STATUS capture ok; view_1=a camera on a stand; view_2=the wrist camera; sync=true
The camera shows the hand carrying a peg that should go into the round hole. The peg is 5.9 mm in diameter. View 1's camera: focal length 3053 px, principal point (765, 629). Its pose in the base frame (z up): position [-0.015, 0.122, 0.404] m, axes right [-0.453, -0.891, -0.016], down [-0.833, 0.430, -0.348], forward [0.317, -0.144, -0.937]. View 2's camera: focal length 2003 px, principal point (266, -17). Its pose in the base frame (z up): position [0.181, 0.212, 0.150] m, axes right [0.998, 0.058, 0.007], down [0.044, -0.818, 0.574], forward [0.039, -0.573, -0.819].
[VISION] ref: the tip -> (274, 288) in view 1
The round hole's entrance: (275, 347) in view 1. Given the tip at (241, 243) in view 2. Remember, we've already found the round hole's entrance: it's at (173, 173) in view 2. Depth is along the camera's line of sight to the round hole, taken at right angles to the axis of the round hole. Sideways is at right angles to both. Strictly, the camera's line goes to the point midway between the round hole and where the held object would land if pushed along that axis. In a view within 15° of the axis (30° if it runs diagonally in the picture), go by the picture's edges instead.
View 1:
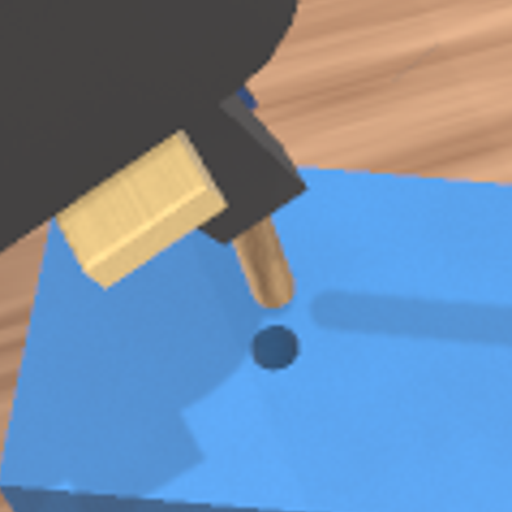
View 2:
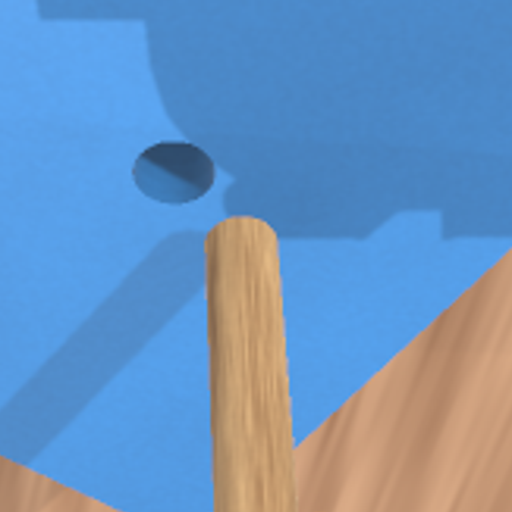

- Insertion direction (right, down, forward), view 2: [-0.01, -0.57, 0.82]
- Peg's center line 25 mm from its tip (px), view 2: (254, 481)
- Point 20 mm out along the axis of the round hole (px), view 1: (249, 281)
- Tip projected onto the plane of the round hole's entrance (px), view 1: (279, 304)
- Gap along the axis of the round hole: 4.7 mm
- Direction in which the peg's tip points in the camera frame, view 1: [0.04, 0.38, 0.92]
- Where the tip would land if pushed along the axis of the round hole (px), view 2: (241, 205)

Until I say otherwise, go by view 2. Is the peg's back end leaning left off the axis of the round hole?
No

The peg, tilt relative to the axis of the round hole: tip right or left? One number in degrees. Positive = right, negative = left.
-2

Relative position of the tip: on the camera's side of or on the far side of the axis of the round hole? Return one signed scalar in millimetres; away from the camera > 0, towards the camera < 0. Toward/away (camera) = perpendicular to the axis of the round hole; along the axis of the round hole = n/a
3.3

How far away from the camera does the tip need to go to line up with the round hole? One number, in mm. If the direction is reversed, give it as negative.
-3.3
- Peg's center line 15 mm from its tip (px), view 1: (253, 233)

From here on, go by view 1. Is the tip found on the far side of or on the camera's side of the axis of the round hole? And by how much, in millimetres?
Far side, 6.0 mm
